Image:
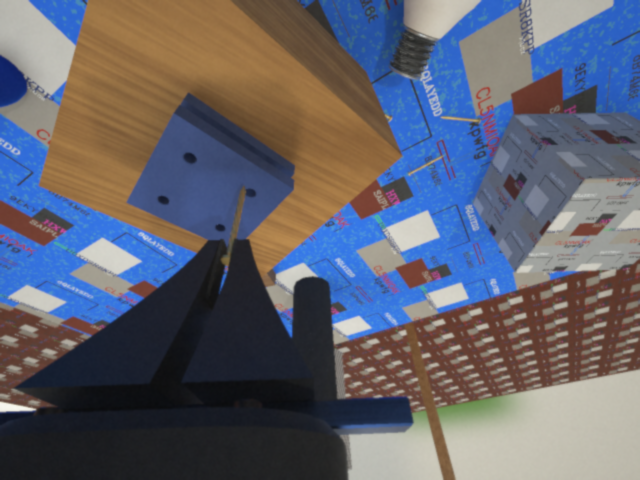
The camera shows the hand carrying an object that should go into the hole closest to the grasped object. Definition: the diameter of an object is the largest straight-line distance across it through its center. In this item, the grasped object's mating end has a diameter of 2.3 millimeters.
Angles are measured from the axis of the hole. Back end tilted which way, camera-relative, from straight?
Away from the camera.
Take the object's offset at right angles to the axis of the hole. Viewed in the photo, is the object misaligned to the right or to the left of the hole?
Left
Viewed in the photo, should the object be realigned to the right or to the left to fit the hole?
Right
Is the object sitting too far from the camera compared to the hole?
No
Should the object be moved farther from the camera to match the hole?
Yes
